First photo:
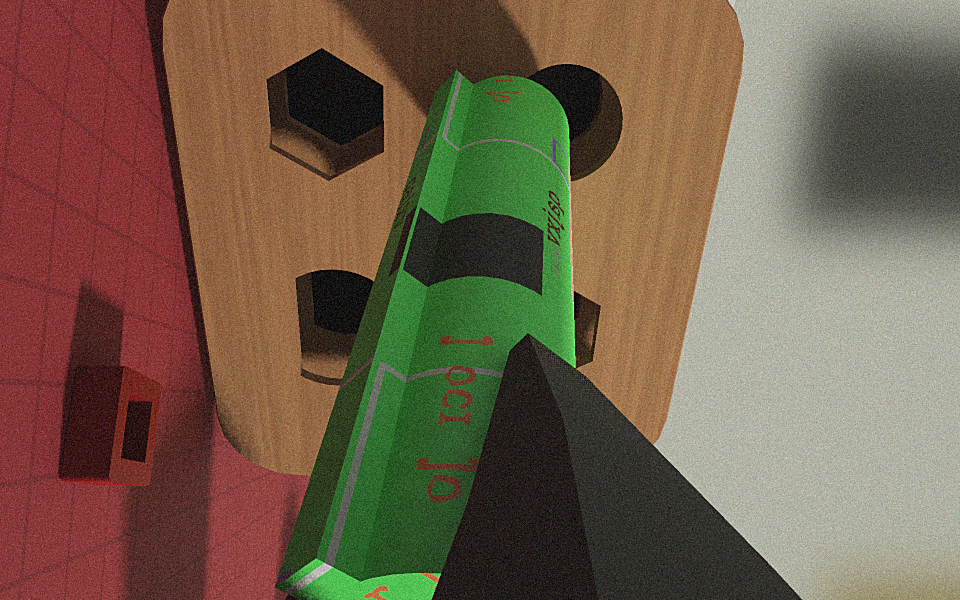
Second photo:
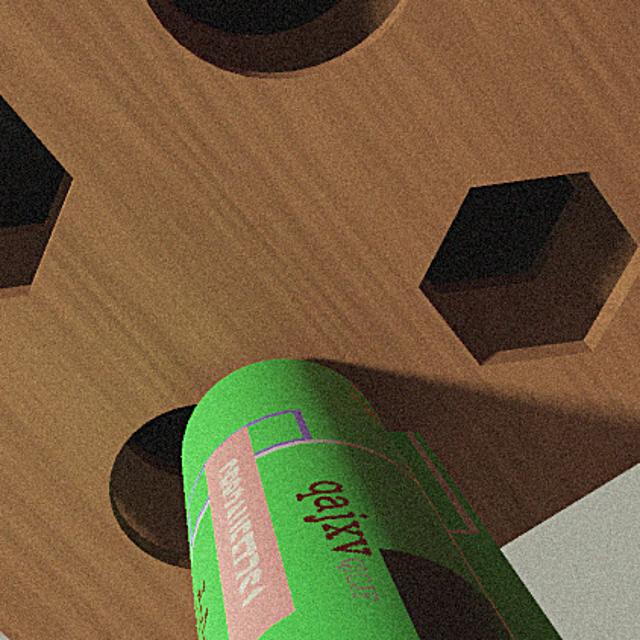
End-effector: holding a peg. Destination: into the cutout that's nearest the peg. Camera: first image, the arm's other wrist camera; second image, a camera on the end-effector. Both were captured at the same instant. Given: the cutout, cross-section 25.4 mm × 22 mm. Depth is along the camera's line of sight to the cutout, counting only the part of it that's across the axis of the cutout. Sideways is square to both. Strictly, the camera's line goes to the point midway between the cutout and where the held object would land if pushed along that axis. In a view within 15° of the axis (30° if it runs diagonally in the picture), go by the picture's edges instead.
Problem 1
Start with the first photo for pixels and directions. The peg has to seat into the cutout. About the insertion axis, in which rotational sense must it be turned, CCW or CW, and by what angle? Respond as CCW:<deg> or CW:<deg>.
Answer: CCW:38.6
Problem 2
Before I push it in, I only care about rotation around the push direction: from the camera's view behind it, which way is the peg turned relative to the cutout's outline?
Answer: Clockwise
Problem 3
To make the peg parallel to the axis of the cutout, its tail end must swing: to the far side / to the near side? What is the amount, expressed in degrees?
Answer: near side, 5.1 deg
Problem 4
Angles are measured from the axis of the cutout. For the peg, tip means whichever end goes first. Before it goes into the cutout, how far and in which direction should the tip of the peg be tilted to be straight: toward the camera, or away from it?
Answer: 5.1° away from the camera
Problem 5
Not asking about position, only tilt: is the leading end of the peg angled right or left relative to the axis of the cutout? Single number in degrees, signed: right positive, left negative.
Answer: +10.4
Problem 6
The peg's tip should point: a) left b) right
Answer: a
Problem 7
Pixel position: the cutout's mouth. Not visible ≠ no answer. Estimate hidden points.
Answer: [562, 125]
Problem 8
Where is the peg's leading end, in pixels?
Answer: [507, 135]
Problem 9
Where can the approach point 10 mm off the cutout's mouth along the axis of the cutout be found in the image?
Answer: [571, 142]
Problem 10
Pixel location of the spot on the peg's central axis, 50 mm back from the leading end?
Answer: [486, 313]
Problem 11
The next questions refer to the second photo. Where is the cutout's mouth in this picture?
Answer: [207, 489]
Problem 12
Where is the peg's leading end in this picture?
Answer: [283, 456]
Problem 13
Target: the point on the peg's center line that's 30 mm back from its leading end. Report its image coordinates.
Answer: [329, 596]
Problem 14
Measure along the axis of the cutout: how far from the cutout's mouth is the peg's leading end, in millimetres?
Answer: 4.4 mm
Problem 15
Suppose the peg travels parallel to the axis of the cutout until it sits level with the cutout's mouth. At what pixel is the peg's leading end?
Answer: [278, 434]
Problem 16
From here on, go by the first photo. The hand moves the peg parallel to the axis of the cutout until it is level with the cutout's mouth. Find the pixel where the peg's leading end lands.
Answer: [505, 127]
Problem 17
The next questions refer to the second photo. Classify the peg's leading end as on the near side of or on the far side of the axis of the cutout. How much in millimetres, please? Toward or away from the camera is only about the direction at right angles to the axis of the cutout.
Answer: near side, 5.8 mm
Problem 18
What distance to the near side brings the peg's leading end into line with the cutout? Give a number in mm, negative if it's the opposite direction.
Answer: -5.8
